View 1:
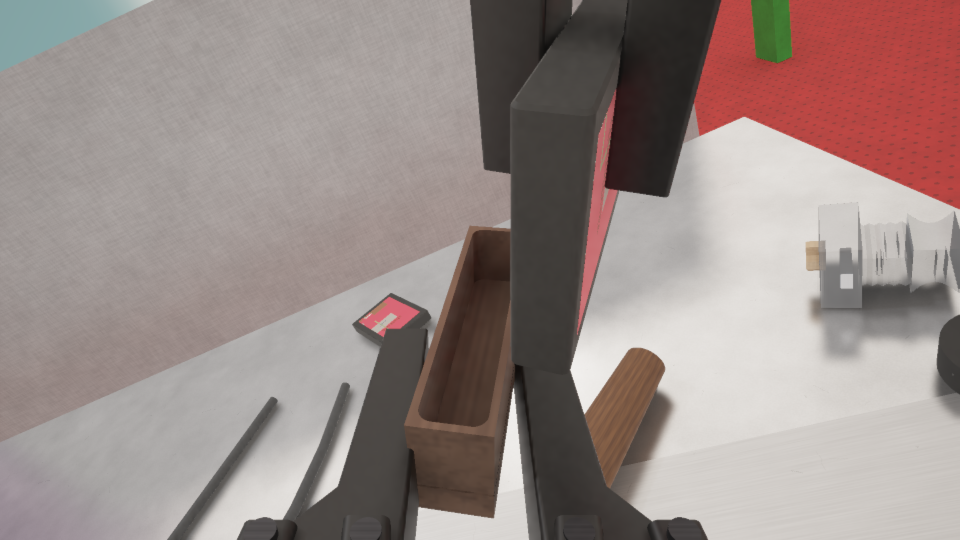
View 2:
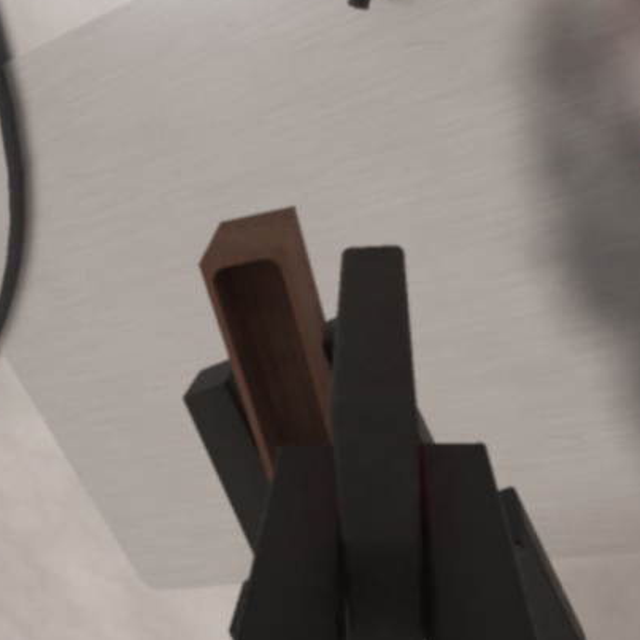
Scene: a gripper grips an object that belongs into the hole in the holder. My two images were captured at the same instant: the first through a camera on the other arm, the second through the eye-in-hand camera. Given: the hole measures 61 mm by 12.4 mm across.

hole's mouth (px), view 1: (479, 307)
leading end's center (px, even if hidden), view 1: (573, 263)
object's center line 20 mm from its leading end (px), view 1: (581, 175)
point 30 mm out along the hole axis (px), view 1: (476, 179)
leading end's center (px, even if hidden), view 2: (381, 402)
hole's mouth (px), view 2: (288, 412)
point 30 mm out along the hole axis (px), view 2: (272, 506)
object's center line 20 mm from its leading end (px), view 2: (382, 471)
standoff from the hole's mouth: 10.6 mm
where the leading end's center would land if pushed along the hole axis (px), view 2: (380, 374)
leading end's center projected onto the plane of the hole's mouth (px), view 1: (569, 303)
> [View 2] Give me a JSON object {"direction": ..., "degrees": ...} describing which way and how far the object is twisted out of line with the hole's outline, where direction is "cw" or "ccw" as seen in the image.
{"direction": "cw", "degrees": 10}
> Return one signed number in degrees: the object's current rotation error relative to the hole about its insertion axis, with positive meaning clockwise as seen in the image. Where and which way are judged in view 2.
10
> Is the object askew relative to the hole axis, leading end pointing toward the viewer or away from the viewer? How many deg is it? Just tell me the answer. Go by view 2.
toward, 3°
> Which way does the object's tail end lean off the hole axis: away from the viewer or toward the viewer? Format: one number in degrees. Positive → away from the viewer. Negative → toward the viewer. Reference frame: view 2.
3
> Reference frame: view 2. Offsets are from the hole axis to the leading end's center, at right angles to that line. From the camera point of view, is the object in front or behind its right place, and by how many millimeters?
In front, 9.5 mm
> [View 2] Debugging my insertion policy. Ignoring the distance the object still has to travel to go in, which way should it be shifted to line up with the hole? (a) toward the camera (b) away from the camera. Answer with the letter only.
b
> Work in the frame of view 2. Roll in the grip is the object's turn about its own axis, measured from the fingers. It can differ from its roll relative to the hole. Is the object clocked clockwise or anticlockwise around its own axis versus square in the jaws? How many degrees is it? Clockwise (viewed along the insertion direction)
anticlockwise, 2°
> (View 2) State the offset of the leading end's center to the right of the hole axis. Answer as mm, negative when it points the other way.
16.6
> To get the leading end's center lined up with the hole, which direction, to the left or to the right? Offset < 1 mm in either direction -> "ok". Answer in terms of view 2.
left
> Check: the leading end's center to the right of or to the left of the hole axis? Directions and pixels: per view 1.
right
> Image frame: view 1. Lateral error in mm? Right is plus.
18.9 mm
